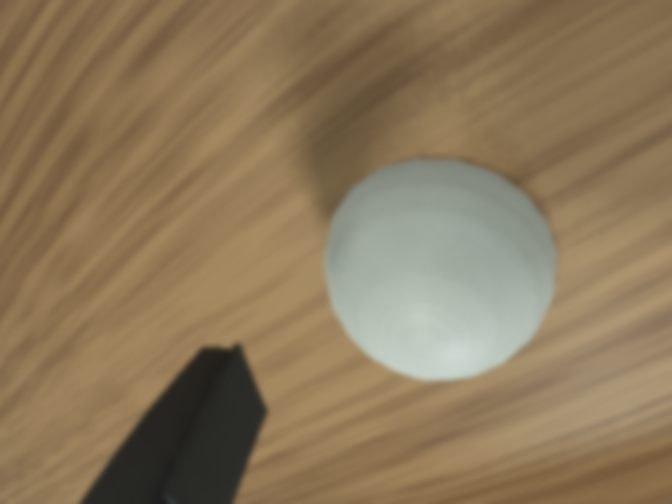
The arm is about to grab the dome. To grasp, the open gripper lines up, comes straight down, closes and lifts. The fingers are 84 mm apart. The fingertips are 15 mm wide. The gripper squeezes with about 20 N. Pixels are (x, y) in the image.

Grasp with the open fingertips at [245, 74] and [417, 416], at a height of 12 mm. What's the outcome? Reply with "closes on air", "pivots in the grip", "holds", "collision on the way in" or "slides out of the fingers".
slides out of the fingers
